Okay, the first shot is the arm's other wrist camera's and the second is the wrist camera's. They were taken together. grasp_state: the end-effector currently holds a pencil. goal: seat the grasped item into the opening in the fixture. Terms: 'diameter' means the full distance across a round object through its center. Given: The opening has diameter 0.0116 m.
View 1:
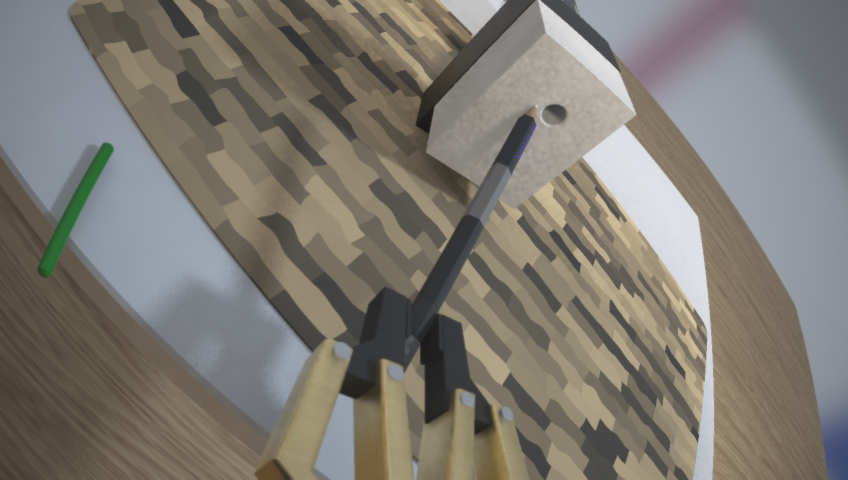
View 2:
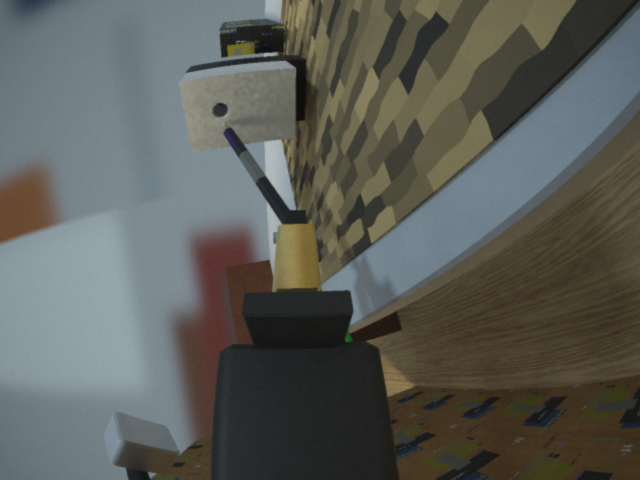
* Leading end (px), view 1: (536, 104)
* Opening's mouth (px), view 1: (554, 115)
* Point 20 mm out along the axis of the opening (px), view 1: (558, 142)
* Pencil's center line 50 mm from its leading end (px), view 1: (496, 179)
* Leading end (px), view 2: (222, 123)
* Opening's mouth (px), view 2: (220, 110)
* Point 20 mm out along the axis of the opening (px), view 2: (220, 118)
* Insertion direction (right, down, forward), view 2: [-0.26, -0.70, 0.66]
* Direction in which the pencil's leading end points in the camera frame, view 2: [-0.52, -0.75, 0.40]
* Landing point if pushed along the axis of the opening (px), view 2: (222, 123)
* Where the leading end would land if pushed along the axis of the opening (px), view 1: (536, 103)
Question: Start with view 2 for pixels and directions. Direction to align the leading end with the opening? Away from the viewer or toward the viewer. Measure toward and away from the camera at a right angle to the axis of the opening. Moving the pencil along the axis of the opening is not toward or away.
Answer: Toward
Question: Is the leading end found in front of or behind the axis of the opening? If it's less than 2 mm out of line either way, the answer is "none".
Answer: Behind
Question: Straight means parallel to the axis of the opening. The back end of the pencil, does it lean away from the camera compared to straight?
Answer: Yes
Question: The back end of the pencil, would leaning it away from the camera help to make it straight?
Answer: No
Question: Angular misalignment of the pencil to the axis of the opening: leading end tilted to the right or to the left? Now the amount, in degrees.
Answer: Left, 19 degrees
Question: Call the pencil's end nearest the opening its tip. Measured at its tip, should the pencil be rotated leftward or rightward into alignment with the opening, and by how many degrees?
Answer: Rightward, 19°
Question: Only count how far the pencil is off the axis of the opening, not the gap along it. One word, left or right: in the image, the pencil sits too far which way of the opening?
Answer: right
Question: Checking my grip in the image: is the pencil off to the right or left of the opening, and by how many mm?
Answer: Right, 2.4 mm
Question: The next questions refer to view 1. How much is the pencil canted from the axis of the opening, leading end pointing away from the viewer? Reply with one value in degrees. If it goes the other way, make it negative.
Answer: -1
